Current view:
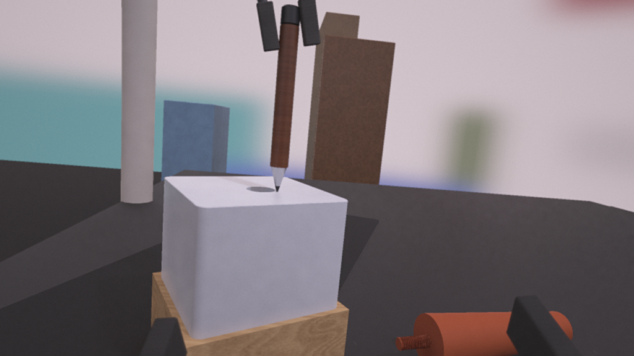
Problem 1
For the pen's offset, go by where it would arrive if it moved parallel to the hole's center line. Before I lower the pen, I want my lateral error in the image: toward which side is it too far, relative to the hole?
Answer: The right.
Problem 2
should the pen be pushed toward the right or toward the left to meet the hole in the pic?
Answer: toward the left
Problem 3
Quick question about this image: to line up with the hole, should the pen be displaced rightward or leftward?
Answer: It should be displaced leftward.
